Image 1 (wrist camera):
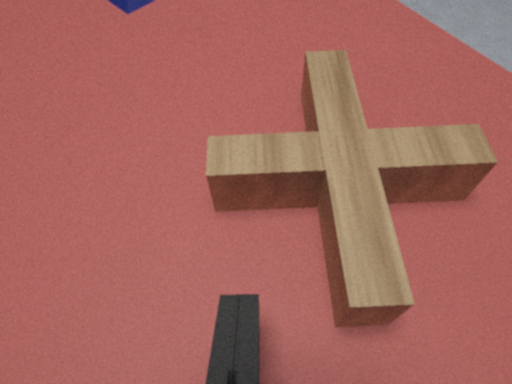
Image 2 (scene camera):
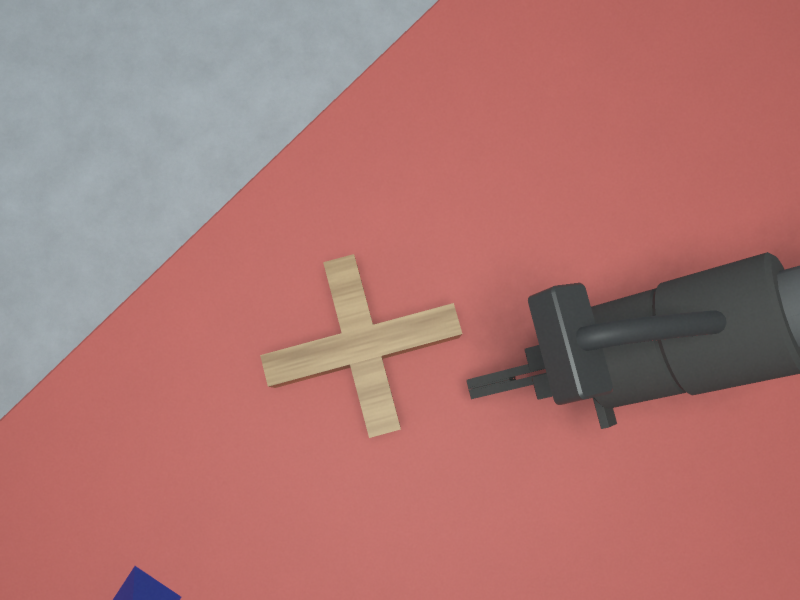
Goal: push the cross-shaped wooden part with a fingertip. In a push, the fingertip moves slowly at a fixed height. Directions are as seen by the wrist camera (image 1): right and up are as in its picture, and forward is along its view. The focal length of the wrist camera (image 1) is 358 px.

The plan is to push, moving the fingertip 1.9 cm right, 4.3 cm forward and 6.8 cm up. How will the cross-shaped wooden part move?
It slides, and turns clockwise by about 15° (seen from above).
